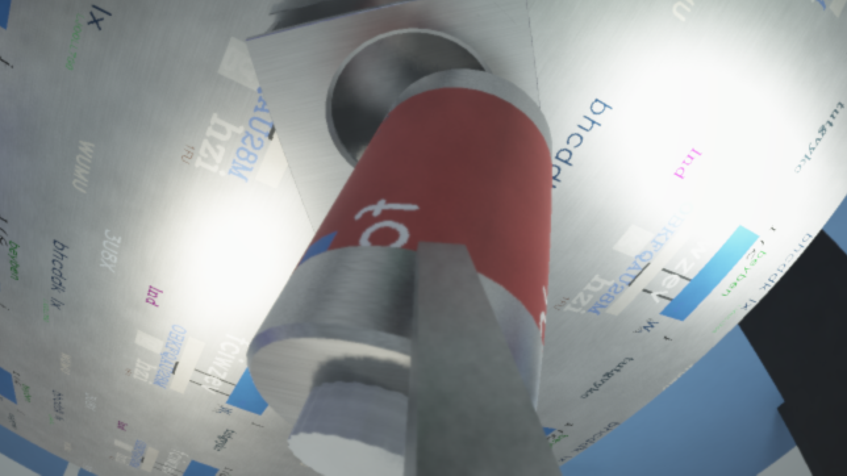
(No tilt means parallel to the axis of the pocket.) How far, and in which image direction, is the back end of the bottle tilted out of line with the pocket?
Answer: 17° to the left

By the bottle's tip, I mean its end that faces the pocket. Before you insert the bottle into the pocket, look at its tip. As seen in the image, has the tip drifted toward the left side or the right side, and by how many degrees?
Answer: The right side, 17 degrees

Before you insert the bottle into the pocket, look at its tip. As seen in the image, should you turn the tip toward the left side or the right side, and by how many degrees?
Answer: The left side, 17 degrees

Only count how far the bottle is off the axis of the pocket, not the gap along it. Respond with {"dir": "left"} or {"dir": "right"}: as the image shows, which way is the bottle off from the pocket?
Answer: {"dir": "right"}

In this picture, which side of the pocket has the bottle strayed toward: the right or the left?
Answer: It has strayed toward the right.

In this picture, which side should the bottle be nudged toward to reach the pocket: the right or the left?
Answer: It should be nudged toward the left.

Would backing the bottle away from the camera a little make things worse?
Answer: Yes

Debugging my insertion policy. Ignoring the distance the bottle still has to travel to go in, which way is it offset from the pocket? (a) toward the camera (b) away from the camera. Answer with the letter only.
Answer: b
